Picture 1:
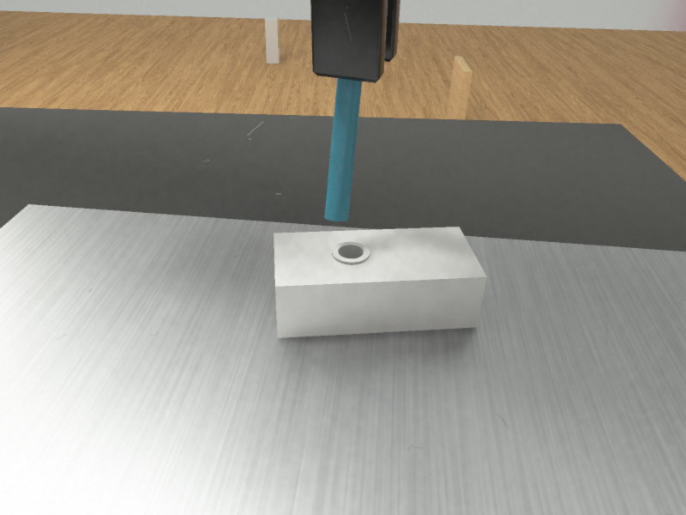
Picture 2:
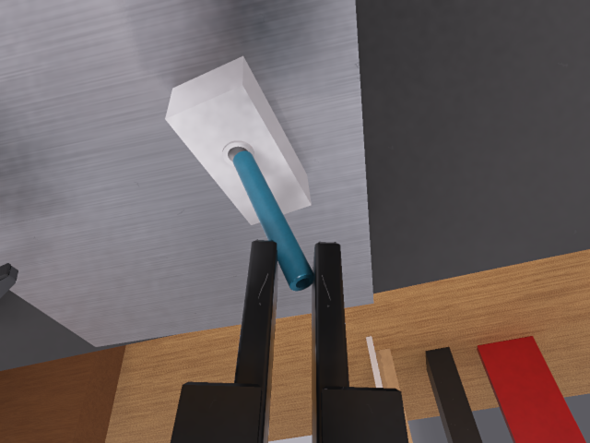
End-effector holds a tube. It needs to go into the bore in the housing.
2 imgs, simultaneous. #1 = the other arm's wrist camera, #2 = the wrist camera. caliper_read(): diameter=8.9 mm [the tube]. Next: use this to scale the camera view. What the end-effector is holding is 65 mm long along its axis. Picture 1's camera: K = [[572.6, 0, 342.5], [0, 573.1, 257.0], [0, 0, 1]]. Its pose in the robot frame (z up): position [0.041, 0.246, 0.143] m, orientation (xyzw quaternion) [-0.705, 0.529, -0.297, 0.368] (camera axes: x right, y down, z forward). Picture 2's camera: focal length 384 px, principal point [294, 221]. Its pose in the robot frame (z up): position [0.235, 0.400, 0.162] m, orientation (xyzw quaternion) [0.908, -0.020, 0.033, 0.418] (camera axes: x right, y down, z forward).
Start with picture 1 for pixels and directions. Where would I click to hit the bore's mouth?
[350, 251]

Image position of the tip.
[336, 218]

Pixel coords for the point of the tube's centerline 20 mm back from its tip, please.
[341, 165]

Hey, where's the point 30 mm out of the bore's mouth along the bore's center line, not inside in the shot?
[354, 179]

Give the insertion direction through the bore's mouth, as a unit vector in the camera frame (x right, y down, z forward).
[-0.03, 0.83, 0.55]

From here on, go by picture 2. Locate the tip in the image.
[243, 159]

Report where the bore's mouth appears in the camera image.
[238, 155]

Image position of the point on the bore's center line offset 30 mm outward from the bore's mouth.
[237, 203]

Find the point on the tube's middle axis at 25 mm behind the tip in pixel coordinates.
[262, 199]

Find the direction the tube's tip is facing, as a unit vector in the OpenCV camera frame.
[-0.37, -0.70, 0.61]

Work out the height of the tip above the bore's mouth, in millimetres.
11.6 mm

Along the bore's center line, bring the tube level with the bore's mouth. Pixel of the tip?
[243, 142]

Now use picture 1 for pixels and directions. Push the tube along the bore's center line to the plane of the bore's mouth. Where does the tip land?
[335, 244]

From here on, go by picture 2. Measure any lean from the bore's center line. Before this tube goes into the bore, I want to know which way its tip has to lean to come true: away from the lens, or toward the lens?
Toward the lens

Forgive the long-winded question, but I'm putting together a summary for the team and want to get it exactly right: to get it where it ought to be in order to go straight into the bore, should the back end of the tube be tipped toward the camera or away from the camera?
Away

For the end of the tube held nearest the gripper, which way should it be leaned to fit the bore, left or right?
left

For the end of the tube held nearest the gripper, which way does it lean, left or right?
right

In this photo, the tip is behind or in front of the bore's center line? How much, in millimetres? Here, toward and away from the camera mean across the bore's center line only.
In front, 7.2 mm
